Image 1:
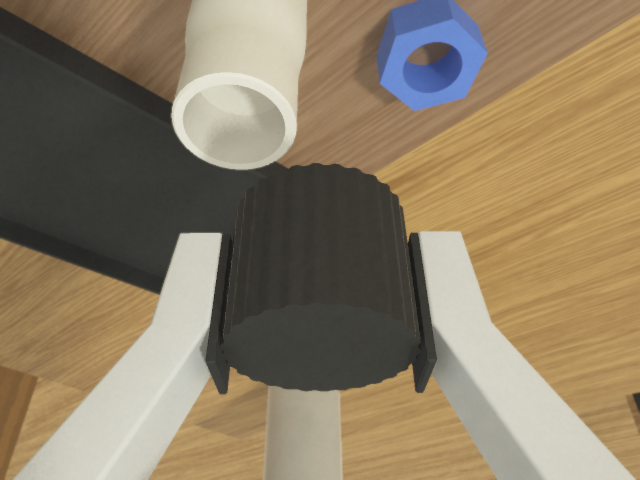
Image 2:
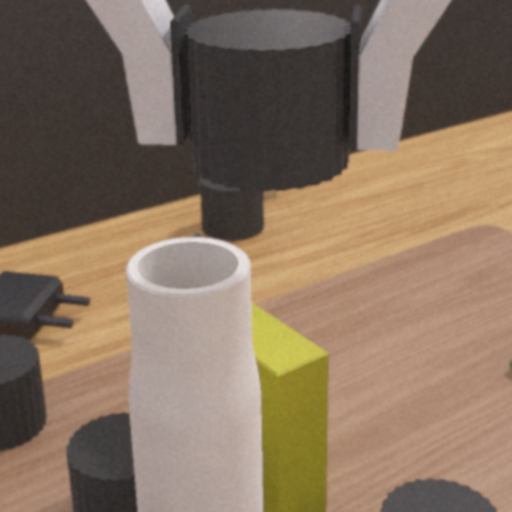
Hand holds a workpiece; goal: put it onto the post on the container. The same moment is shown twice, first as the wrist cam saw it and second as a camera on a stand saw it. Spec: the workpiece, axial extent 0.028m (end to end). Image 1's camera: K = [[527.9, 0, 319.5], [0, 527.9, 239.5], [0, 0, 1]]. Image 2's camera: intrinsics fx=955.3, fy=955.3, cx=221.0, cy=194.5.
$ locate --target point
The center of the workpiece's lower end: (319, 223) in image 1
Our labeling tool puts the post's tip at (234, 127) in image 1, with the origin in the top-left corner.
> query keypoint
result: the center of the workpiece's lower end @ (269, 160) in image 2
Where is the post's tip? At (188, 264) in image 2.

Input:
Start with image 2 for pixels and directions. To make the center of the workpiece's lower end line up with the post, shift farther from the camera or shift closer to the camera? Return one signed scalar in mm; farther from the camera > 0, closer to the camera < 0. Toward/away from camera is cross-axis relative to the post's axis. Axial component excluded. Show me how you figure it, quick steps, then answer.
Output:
Image 2: leading end at (269, 160), post at (188, 264)
Image 1: leading end at (319, 223), post at (234, 127)
Let g be the gap along the axis, d the offset away from image 2's camera, and s the offset to the right in image 2
s ≈ 18.4 mm
In image 2 it looks 20.7 mm out along the axis: 0.89 g + 0.46 d - 0.02 s = 20.7
In image 1 it looks 15.5 mm out along the axis: 0.66 g - 0.69 d - 0.3 s = 15.5
Solving: g = 26.4 mm, d = -5.2 mm
=> 5.2

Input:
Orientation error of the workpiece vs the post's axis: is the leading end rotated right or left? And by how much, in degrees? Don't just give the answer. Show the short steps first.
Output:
Leading end at (269, 160)
20 mm back along its center line: (268, 67)
If it were straight, that would be at (268, 67)
The difference has a component of 0.0 px left
At about 5.0 px/mm, that's 0.0 / 5.0 = 0.0 mm
Its back end leans asin(0.0 / 20) = 0° that way
=> 0 degrees
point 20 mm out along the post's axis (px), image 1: (225, 192)
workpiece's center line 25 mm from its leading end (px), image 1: (320, 337)
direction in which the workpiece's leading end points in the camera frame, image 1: [-0.01, -0.79, 0.61]
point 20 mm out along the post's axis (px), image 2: (183, 182)
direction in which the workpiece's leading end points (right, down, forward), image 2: [0.03, 0.92, 0.40]
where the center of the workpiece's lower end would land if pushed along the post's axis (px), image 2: (271, 272)
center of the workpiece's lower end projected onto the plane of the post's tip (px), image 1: (319, 133)

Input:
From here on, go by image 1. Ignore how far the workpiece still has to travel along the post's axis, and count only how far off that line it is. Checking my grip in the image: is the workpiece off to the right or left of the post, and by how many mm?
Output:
Right, 19.1 mm

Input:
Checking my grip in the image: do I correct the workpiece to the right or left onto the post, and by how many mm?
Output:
Left, 19.1 mm
